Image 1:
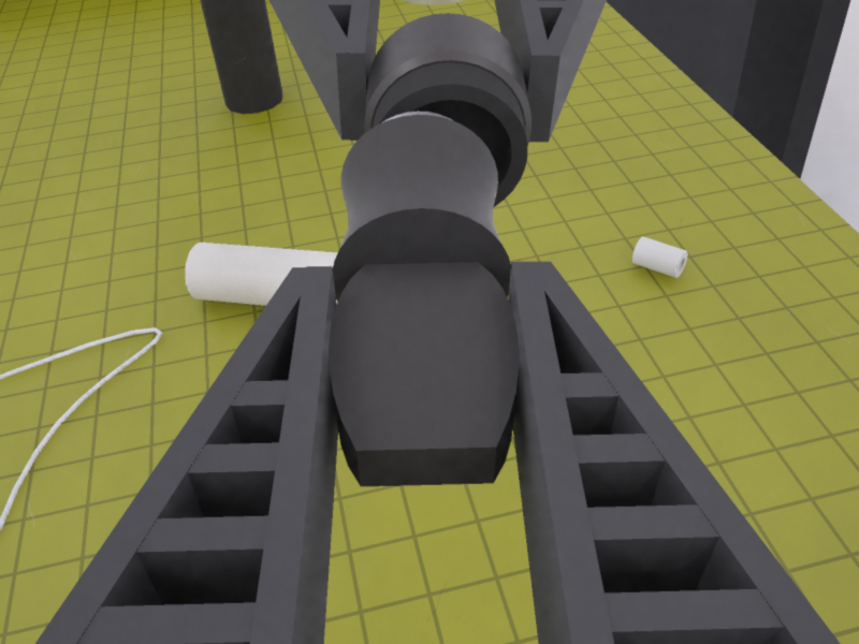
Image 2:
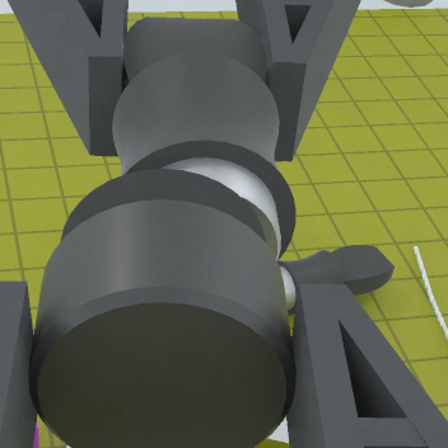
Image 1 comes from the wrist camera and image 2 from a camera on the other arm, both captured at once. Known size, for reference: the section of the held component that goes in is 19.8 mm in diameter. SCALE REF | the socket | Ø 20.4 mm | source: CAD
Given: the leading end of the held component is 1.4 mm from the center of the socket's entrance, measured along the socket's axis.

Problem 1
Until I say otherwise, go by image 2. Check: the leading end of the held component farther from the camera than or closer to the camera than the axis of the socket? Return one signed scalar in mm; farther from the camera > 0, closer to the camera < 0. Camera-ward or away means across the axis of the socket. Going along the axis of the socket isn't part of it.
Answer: +1
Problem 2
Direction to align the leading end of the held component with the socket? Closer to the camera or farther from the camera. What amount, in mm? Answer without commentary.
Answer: Closer, 1 mm
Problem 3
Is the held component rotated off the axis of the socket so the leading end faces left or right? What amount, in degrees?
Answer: Right, 1°
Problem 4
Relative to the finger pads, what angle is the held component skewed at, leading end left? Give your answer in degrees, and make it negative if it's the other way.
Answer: 0
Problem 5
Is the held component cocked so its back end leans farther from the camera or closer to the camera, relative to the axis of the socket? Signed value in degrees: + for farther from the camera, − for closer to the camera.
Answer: 0
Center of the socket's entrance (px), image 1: (449, 156)
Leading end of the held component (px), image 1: (419, 163)
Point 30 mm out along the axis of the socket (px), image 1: (456, 274)
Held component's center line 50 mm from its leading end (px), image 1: (424, 396)
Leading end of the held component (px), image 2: (203, 252)
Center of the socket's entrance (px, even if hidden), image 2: (163, 256)
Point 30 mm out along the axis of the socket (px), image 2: (164, 129)
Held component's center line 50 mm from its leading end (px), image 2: (191, 65)
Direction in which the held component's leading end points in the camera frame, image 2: [0.01, 0.69, -0.72]
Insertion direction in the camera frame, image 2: [0.00, 0.69, -0.72]
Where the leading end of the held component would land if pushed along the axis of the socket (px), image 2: (203, 259)
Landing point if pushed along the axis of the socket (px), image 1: (418, 158)
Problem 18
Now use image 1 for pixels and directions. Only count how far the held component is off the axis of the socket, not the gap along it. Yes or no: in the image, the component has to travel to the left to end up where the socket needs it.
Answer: No
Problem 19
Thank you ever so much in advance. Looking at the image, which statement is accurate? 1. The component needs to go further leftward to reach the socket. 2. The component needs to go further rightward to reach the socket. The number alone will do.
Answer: 2
